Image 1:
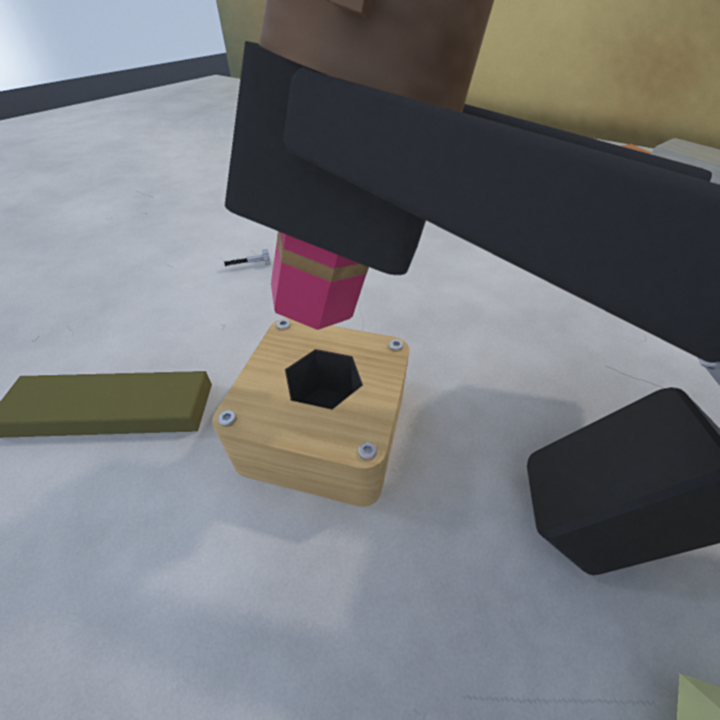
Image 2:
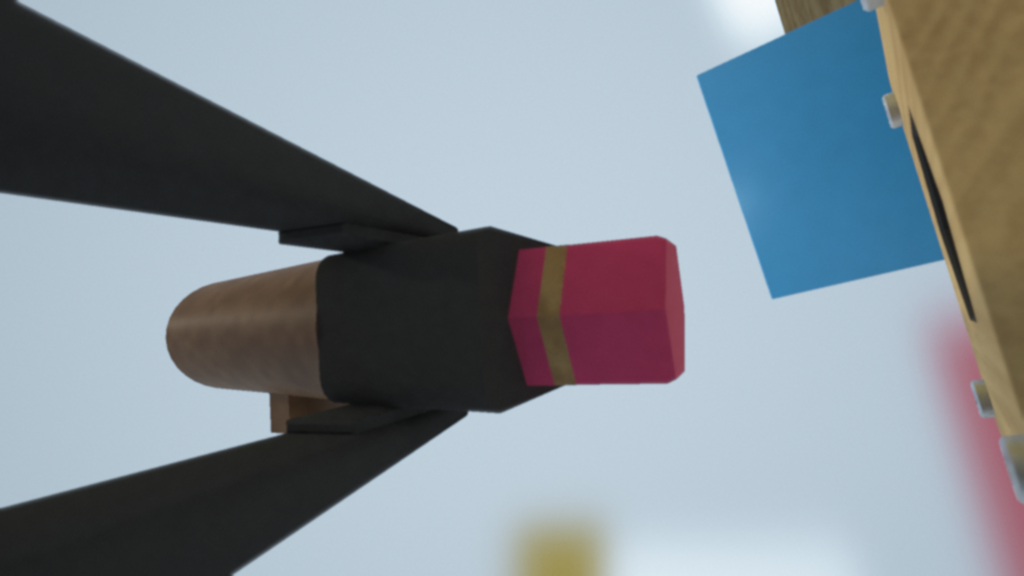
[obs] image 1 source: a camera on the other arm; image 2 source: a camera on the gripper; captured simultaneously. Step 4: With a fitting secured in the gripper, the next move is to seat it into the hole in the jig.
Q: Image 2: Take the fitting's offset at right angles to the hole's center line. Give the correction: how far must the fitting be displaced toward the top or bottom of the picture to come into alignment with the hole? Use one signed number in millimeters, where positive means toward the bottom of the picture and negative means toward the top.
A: -3.0 mm
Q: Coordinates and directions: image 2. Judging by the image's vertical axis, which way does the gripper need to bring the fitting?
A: Up
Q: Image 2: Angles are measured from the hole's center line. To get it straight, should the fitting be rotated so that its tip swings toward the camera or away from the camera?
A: Toward the camera
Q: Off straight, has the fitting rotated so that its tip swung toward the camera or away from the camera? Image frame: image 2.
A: Away from the camera
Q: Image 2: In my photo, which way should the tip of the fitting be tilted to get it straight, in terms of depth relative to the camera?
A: Toward the camera
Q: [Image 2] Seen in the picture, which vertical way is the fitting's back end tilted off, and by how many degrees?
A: Up, 11°
